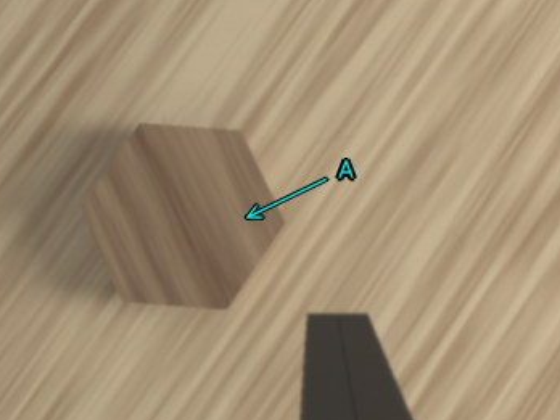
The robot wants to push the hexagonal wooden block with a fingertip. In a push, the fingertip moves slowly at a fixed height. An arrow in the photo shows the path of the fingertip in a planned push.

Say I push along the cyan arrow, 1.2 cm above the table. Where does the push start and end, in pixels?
From (326, 179) to (247, 217)

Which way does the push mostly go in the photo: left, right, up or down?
left

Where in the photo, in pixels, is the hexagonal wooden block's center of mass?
(185, 215)

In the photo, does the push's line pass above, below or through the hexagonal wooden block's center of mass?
Below it

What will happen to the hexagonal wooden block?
It slides, and turns clockwise by about 15° (seen from above).
